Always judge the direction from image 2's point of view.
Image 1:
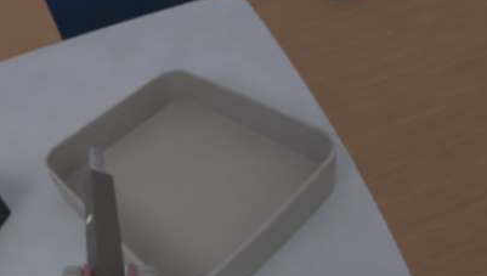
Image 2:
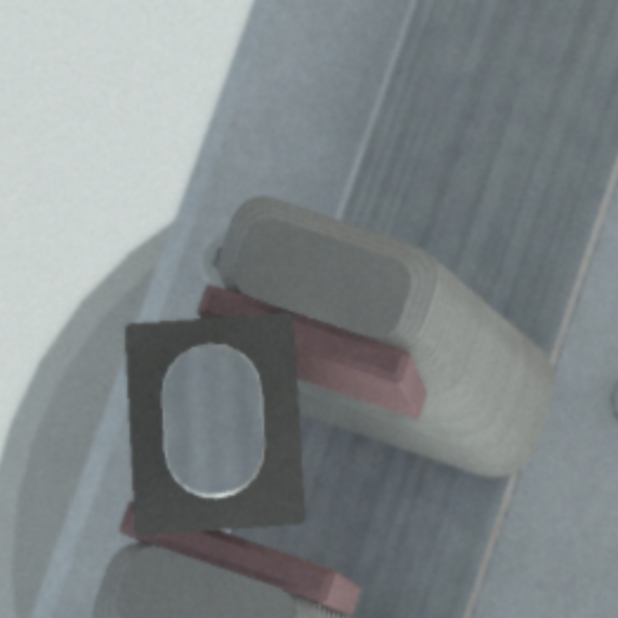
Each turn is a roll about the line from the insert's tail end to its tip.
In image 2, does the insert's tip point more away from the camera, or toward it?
toward
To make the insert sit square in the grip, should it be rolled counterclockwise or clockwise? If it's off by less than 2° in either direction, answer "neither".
clockwise
